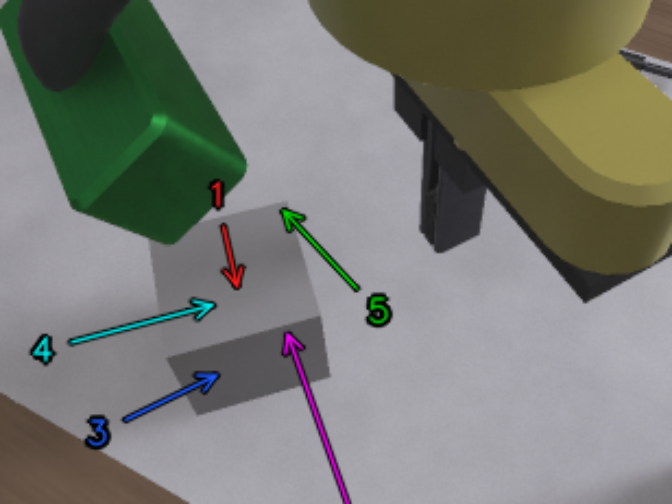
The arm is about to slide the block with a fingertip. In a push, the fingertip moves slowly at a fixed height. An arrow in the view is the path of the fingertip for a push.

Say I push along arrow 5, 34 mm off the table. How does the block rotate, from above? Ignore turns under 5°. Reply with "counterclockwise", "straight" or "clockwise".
counterclockwise
